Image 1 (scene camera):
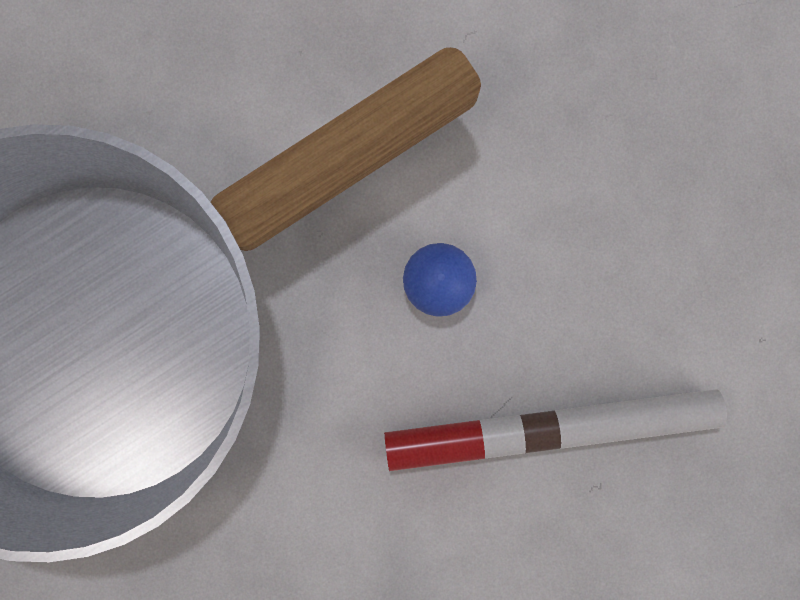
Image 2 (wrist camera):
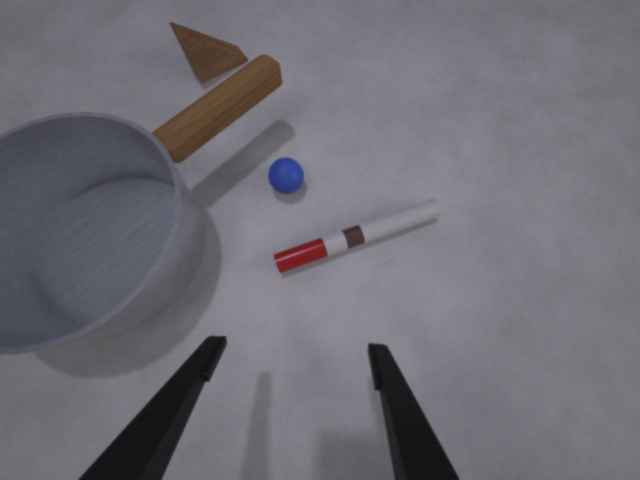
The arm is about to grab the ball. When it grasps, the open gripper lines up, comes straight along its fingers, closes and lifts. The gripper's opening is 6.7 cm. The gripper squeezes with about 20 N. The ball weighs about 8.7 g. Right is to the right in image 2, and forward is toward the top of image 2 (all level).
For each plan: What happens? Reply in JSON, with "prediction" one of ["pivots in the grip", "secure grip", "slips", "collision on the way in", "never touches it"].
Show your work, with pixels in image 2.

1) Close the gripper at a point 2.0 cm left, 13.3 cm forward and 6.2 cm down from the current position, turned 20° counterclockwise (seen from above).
Open fingertips: (244, 180) and (321, 160)
Their height above the table: 1.7 cm
Way in: clear.
The fingers overlap it by 1.6 cm from their tips.
Width at the pads: 2.9 cm
Once gripped, the pads press on it about 15° from head-on.
Weight: about 8.7 g
Center of mass: (286, 176)
The pads can hold that.
Answer: {"prediction": "secure grip"}
